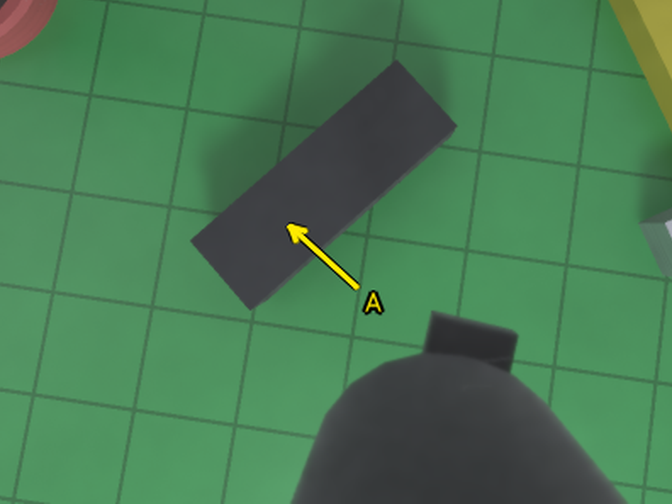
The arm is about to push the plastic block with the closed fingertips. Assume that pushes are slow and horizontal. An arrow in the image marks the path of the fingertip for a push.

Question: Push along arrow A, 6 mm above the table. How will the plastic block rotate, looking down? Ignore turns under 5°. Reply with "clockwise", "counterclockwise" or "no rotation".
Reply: clockwise
